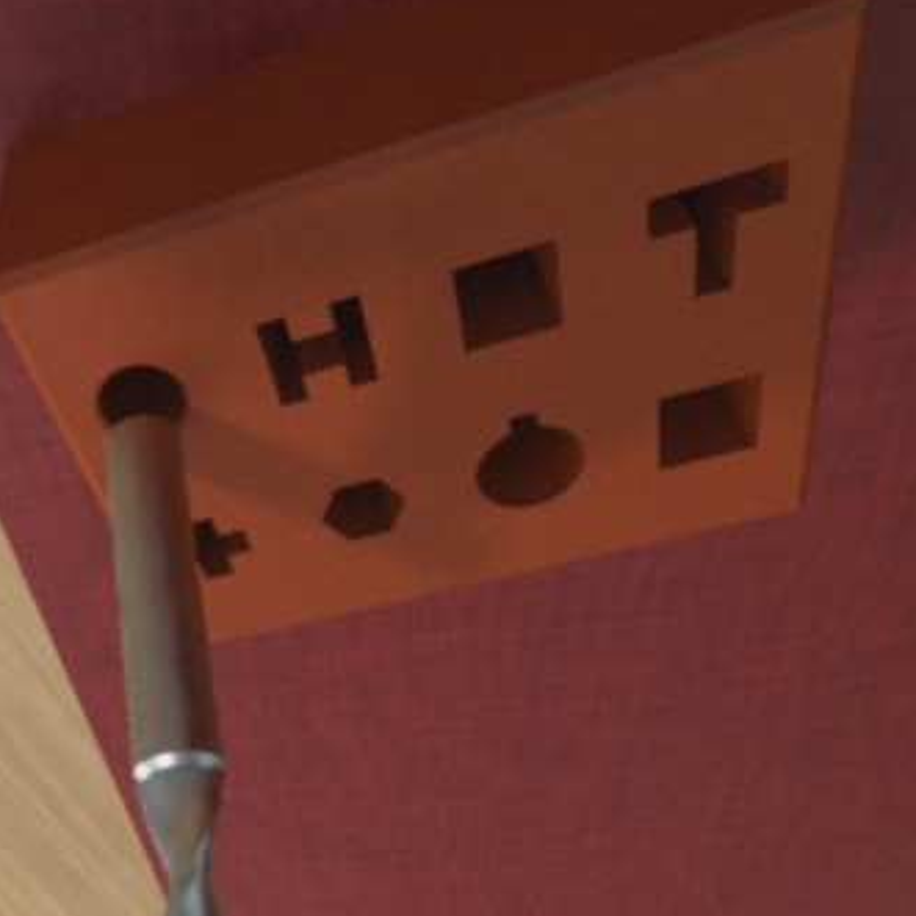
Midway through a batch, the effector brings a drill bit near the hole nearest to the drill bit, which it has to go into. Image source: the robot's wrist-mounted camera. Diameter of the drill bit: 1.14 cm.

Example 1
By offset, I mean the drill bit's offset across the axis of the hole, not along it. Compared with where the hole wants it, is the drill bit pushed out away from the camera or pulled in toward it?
Pushed out
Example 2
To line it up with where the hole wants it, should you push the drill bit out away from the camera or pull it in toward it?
Pull in
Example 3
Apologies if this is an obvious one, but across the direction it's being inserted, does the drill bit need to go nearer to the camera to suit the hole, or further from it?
nearer
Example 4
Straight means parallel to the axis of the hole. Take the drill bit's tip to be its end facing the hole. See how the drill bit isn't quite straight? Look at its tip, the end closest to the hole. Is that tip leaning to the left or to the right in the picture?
Left
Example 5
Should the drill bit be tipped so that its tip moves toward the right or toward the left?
Its tip should move toward the right.
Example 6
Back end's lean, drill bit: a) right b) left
a
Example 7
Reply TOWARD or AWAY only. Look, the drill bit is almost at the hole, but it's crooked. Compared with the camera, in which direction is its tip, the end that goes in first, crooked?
TOWARD
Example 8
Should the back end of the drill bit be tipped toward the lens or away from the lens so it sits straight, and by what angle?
Toward the lens, 11°
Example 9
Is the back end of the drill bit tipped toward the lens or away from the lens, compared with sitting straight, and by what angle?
Away from the lens, 11°
